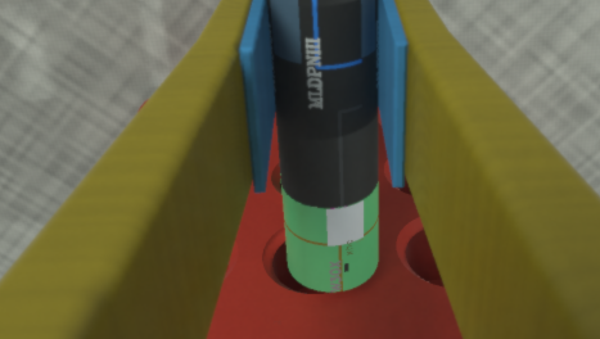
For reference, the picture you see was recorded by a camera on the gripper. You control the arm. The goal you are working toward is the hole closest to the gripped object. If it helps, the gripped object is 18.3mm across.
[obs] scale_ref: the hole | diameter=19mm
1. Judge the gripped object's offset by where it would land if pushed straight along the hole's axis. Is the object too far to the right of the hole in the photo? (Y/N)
Y

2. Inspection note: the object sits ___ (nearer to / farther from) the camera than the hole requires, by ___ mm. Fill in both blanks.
Nearer to, 3.9 mm
